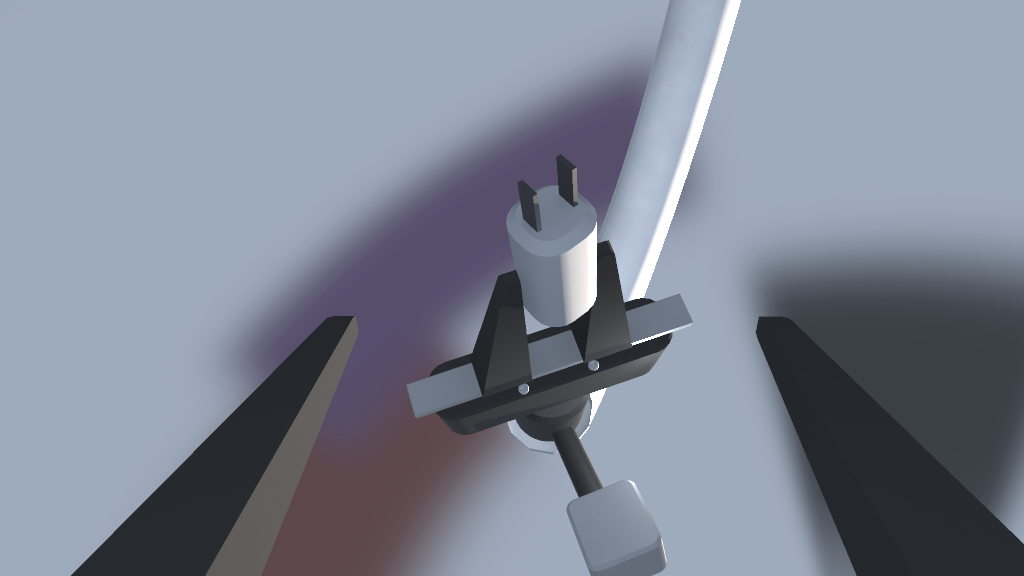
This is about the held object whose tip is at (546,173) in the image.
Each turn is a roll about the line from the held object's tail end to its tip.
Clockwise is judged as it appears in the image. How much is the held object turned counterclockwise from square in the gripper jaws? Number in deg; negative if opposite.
+20.0
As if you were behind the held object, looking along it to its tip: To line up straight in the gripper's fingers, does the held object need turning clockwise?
No
